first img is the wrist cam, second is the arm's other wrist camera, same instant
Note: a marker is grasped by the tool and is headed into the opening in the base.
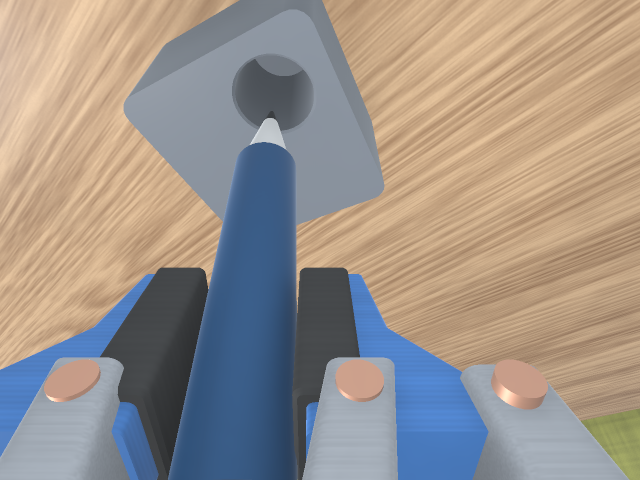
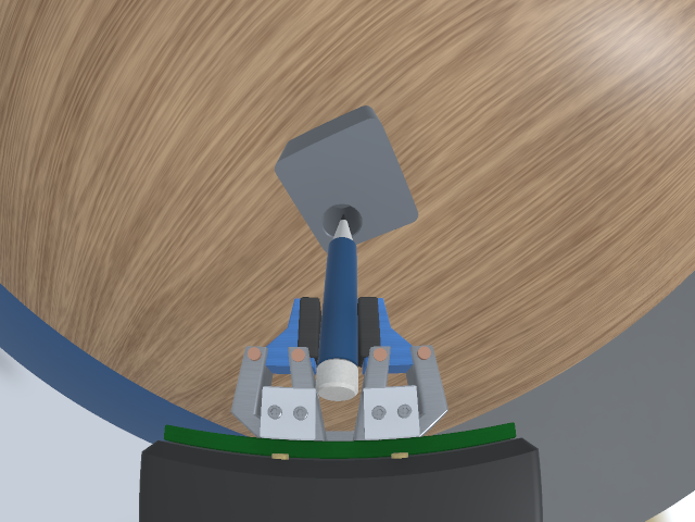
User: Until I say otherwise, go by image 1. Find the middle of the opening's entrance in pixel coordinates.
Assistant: [274, 97]

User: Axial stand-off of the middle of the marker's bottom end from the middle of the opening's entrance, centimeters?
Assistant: 0.02 cm

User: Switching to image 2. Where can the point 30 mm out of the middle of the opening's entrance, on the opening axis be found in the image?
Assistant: [342, 254]

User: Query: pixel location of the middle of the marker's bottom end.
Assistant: [343, 215]

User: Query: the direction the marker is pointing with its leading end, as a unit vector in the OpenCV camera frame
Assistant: [0.02, -0.66, 0.75]

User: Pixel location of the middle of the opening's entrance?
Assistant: [341, 222]

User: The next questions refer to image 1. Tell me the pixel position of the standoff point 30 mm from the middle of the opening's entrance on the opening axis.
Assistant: [264, 163]

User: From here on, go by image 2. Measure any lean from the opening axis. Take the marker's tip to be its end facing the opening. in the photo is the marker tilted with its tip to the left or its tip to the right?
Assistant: right

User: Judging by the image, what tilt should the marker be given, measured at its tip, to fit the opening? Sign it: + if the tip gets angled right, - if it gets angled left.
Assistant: -2°

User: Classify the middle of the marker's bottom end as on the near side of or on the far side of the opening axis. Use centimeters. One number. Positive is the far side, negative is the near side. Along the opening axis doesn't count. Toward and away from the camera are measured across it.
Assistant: -0.46

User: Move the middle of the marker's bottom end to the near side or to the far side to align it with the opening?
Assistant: far side

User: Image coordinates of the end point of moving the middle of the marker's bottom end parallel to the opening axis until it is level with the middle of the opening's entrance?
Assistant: [343, 215]

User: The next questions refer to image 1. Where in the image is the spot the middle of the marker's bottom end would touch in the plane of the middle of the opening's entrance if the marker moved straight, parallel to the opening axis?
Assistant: [271, 112]

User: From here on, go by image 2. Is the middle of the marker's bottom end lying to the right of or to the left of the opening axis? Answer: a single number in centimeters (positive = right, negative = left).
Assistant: +0.13

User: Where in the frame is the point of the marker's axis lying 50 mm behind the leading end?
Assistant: [341, 280]

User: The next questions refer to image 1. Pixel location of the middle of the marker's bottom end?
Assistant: [271, 113]

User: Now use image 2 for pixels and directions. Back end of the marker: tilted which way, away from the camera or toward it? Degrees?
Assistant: Away from the camera, 4°

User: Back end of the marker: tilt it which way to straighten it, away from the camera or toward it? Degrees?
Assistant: Toward the camera, 4°

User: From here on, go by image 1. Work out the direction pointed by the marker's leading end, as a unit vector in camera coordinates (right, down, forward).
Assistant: [-0.04, -0.68, 0.73]
